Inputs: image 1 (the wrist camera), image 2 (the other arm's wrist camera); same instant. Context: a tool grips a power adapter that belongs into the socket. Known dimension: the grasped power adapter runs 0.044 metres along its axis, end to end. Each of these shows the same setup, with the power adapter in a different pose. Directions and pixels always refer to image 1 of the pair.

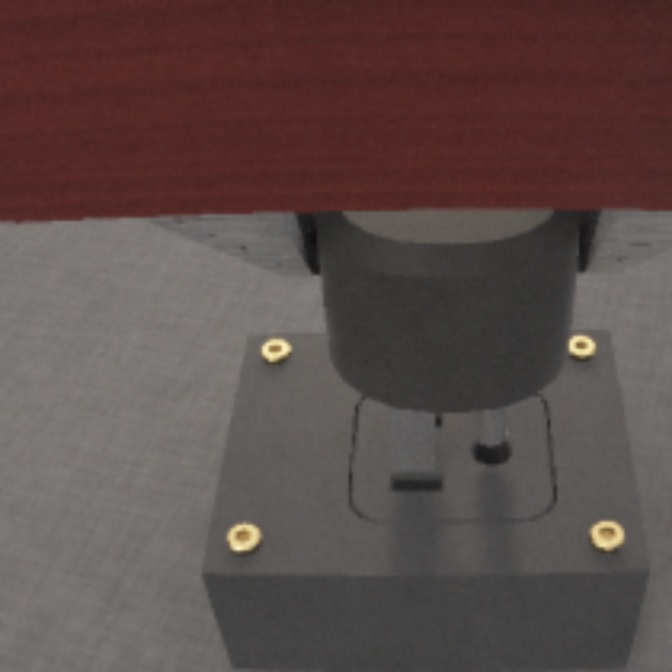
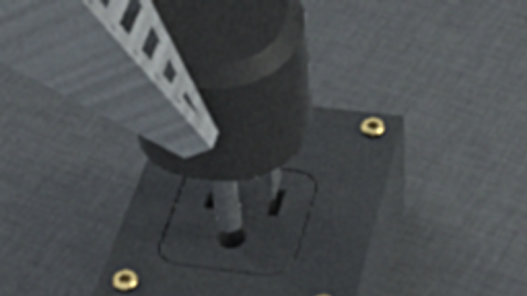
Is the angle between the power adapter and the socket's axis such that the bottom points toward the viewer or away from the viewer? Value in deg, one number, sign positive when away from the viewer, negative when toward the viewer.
0

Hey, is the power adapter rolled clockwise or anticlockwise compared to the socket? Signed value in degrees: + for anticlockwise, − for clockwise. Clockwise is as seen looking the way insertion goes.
0
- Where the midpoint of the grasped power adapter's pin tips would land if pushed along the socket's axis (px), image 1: (449, 451)
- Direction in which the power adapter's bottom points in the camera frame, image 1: [0.02, 0.73, 0.69]

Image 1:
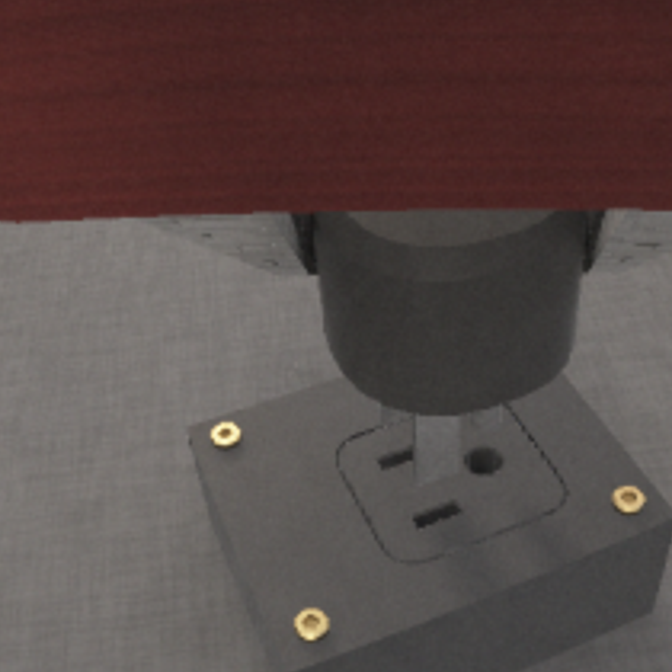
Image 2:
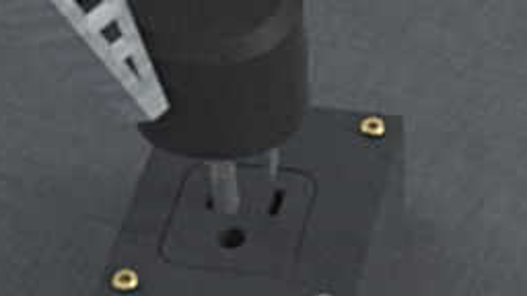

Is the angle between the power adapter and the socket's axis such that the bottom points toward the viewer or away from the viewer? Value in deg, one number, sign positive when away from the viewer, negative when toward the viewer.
0

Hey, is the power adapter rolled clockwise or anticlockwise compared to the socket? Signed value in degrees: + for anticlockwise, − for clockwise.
0
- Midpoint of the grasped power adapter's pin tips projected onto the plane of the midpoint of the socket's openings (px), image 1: (449, 473)
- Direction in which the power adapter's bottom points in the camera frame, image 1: [0.02, 0.73, 0.69]

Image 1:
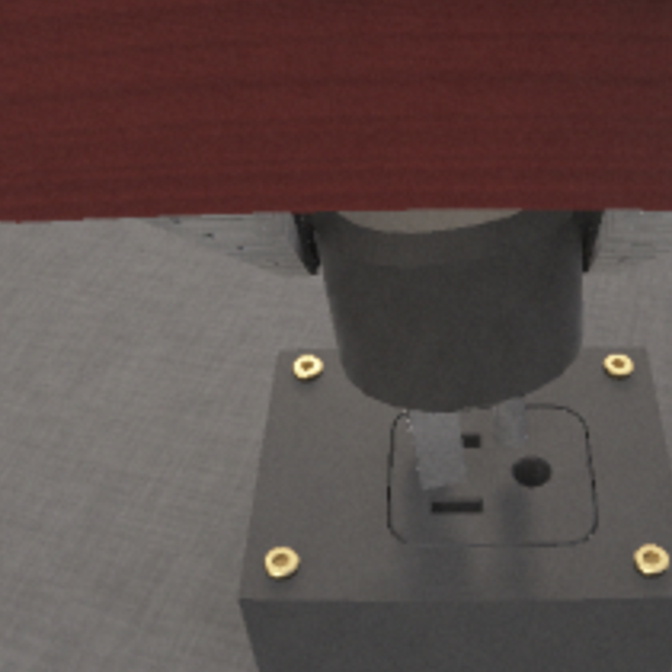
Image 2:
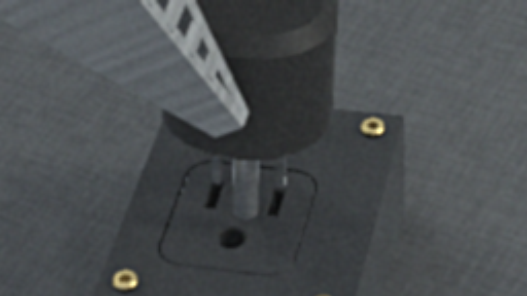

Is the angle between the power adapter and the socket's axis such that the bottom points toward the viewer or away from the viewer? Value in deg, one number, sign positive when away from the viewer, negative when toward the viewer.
-4

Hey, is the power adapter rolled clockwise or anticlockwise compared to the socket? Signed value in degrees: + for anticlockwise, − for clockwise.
+10
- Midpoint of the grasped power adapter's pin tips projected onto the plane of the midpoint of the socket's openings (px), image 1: (471, 464)
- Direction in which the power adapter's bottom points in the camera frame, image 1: [0.11, 0.78, 0.62]

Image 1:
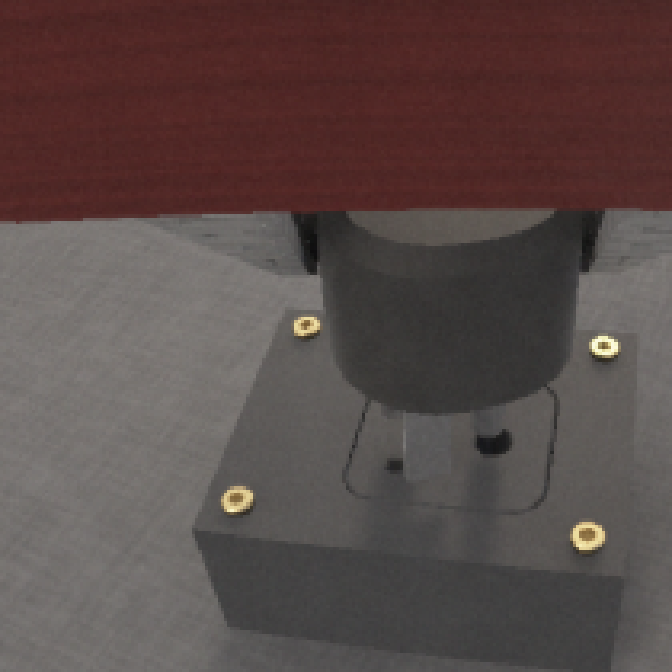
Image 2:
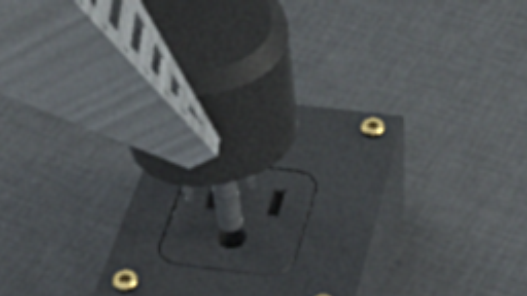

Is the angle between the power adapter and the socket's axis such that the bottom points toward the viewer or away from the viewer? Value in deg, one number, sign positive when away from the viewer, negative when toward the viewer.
0

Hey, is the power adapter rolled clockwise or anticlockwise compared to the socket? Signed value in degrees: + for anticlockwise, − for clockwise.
+27
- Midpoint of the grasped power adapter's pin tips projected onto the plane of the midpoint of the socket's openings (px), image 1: (450, 450)
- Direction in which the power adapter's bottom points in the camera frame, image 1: [0.02, 0.73, 0.69]
